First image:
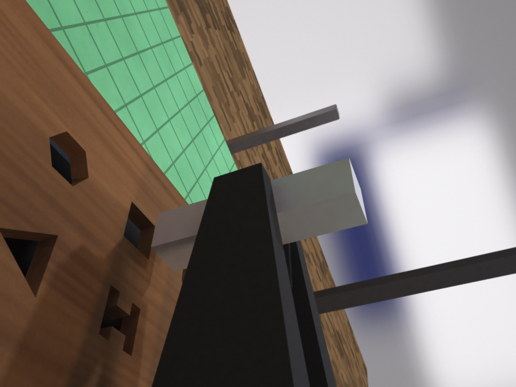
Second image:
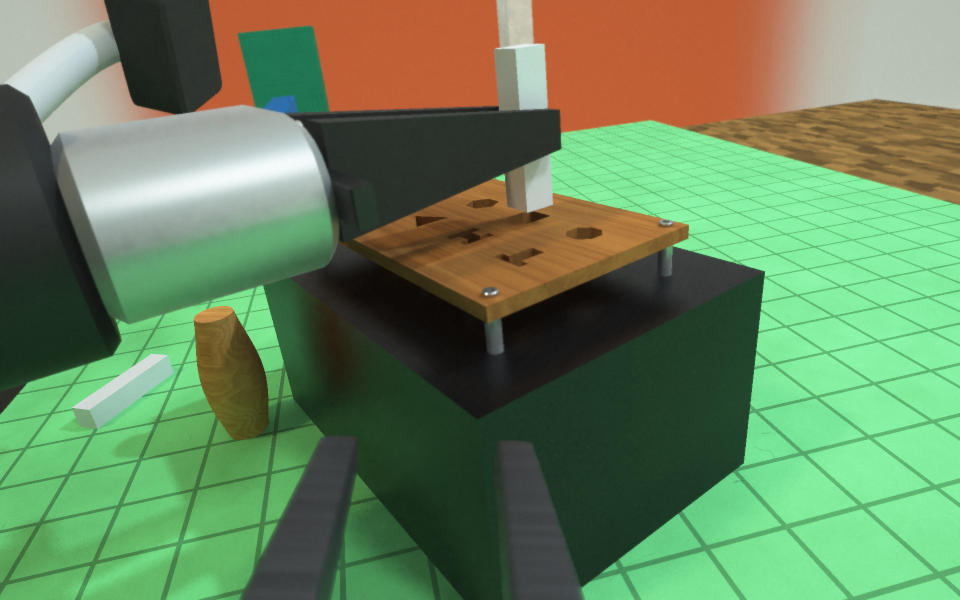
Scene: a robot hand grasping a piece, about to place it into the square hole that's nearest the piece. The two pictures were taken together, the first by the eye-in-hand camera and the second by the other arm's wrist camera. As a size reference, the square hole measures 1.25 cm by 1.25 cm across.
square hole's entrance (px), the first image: [140, 230]
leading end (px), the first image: [166, 242]
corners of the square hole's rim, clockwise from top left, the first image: [131, 201], [155, 226], [148, 260], [123, 235]
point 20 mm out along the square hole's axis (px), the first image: [201, 212]
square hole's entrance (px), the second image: [528, 216]
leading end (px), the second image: [529, 205]
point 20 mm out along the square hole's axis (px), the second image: [524, 166]
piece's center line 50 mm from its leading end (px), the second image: [520, 66]
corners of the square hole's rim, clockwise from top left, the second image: [505, 217], [530, 210], [550, 215], [526, 224]
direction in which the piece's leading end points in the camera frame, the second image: [0.10, 0.90, 0.43]
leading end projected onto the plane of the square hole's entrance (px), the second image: [530, 221]
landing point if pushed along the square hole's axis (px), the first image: [148, 247]

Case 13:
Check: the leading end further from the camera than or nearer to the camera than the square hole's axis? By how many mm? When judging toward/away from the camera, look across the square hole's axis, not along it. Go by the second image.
nearer, 5.5 mm

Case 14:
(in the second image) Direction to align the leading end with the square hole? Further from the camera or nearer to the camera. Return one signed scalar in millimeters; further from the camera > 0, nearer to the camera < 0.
+5.5

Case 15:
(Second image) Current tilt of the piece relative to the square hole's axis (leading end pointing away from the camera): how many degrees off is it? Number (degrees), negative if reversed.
0

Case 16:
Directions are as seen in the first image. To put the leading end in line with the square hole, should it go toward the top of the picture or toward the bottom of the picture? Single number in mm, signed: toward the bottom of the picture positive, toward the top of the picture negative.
-5.3

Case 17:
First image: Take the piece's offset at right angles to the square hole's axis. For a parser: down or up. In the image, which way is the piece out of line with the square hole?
down
